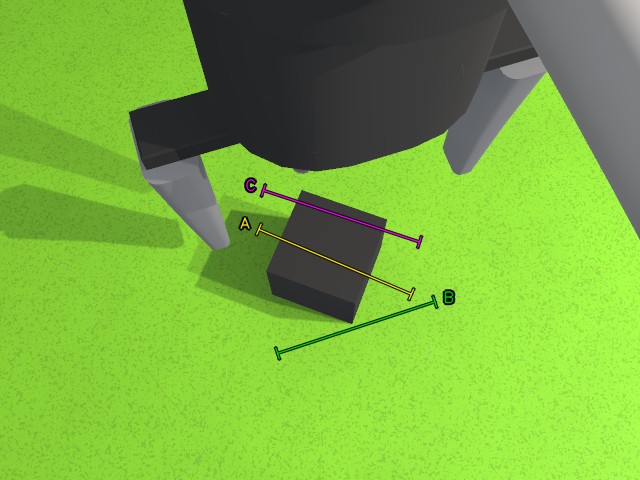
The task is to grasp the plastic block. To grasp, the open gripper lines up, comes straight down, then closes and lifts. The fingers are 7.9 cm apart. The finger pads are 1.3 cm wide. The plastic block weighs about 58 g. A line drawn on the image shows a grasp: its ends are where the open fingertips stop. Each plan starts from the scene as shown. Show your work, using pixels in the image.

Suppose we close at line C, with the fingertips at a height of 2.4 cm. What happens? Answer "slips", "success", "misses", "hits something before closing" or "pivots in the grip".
Open fingertips: [263, 190] and [419, 242]
Way in: clear.
The fingers overlap it by 1.2 cm from their tips.
Width at the pads: 4.1 cm
Once gripped, the pads press on it head-on.
Weight: about 58 g
Center of mass: [327, 258], 1.9 cm horizontally from the middle of where it's gripped
The pads can hold that.
Answer: success

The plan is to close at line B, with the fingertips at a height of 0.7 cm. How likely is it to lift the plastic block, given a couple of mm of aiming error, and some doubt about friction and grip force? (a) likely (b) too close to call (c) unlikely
Open fingertips: [277, 353] and [434, 301]
Way in: clear.
The fingers overlap it by 2.9 cm from their tips.
They only catch its edge, so the first finger pushes it aside.
Answer: c
